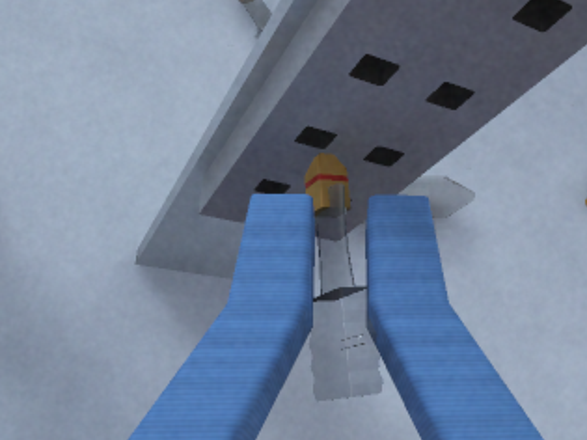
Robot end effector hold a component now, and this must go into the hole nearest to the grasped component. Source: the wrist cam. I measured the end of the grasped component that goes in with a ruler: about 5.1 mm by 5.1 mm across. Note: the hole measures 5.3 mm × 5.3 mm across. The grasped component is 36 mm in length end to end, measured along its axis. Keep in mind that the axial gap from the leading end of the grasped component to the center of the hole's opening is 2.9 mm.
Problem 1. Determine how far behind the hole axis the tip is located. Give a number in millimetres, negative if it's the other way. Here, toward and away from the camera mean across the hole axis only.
0.5

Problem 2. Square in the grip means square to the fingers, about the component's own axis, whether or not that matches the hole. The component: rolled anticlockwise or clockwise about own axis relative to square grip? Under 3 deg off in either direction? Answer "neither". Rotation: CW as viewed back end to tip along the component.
Clockwise

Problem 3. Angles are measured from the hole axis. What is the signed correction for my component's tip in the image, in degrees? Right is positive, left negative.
7°

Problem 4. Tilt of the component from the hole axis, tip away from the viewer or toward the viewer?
Toward

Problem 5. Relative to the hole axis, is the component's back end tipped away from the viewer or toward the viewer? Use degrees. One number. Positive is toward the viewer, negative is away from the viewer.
-9

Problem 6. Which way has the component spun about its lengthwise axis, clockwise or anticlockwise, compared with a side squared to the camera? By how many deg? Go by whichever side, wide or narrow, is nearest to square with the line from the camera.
Clockwise, 28 deg

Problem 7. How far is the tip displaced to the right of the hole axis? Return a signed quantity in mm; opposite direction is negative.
1.3
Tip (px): (323, 156)
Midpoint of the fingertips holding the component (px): (340, 216)
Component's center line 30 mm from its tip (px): (343, 355)
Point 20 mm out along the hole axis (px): (311, 259)
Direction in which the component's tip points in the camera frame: [-0.12, -0.96, 0.26]
